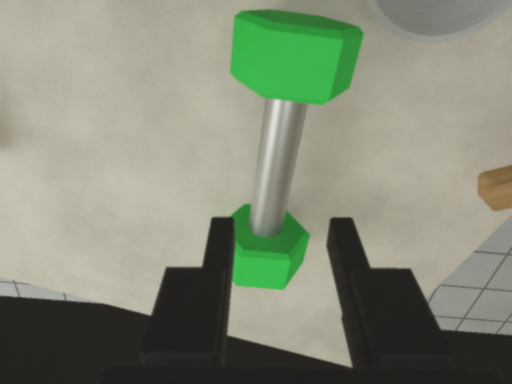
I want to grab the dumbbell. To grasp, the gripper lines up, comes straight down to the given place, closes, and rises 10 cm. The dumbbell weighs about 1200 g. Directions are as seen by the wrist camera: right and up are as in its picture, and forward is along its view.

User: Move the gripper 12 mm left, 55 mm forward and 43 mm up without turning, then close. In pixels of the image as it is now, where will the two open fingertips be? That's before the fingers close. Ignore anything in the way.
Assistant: [221, 151] and [289, 151]

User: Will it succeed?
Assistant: No.

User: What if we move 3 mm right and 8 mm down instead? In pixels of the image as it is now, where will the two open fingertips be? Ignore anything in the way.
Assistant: [240, 249] and [332, 250]

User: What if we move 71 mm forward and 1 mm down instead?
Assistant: [241, 220] and [305, 220]
